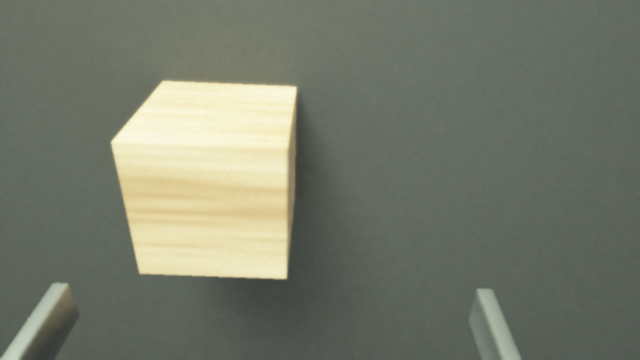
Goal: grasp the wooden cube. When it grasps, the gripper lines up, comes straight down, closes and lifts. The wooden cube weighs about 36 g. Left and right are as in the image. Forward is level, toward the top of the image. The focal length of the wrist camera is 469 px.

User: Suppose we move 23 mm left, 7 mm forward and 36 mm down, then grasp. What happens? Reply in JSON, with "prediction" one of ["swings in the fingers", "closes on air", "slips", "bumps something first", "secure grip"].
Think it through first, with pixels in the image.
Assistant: Open fingertips: [46, 183] and [358, 187]
Their height above the table: 23 mm
Way in: clear.
The fingers overlap it by 16 mm from their tips.
Width at the pads: 38 mm
Once gripped, the pads press on it head-on.
Weight: about 36 g
Center of mass: [221, 175], 1 mm horizontally from the middle of where it's gripped
The pads can hold that.
Answer: {"prediction": "secure grip"}

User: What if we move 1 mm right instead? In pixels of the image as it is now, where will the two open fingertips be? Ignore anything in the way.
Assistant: [82, 297] and [478, 302]

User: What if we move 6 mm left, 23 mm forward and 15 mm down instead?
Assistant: [51, 170] and [442, 175]

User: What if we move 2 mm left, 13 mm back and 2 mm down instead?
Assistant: [86, 331] and [452, 336]
